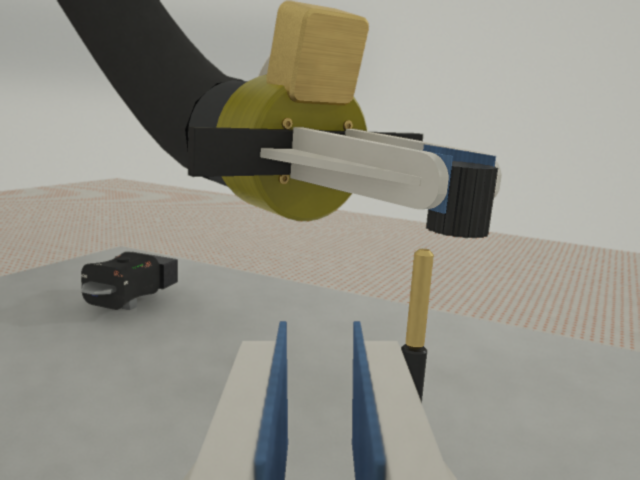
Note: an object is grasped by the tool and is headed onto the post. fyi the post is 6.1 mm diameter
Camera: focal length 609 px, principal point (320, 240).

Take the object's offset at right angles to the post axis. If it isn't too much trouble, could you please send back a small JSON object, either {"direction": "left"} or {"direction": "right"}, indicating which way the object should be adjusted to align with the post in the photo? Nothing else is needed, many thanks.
{"direction": "left"}

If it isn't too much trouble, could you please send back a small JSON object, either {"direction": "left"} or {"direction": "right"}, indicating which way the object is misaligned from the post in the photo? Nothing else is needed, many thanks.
{"direction": "right"}

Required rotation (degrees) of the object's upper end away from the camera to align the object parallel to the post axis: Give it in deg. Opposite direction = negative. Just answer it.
+0.3

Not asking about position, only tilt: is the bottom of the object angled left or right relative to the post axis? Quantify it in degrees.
Left, 1.1°

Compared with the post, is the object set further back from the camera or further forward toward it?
Further back

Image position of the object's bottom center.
(456, 231)

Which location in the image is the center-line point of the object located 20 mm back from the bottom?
(464, 174)

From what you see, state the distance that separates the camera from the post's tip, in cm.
18.9 cm

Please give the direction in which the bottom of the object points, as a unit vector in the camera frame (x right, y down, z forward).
[-0.08, 0.97, 0.23]

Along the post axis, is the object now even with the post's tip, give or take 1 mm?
Yes

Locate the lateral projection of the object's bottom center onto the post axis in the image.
(424, 248)

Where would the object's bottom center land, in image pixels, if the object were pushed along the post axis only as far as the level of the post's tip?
(456, 232)
